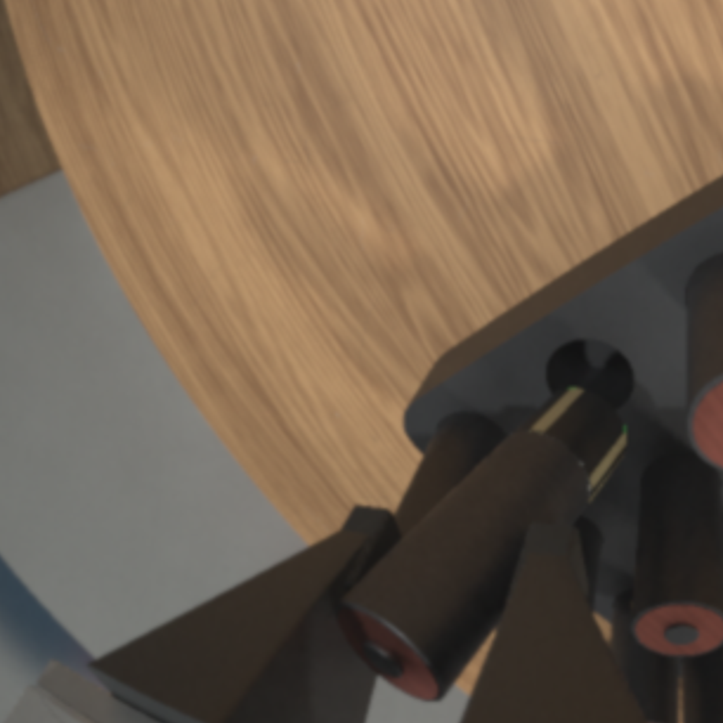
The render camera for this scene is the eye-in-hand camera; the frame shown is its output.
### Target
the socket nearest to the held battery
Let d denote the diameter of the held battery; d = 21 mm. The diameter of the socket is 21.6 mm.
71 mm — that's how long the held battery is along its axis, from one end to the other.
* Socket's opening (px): (589, 378)
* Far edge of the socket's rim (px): (581, 414)
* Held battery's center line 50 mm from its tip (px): (456, 575)
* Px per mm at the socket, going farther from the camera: 3.5
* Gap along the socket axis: 13 mm
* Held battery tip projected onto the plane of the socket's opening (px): (592, 396)

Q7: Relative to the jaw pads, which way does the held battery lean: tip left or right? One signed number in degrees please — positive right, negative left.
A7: 17

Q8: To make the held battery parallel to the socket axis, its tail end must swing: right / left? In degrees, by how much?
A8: Right, 19°

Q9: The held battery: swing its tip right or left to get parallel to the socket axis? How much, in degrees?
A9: Left, 19°

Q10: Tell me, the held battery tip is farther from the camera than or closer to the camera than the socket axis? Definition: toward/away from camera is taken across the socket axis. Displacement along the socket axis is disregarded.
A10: Farther

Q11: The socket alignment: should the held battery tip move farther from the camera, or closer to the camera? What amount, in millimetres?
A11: Closer, 5 mm
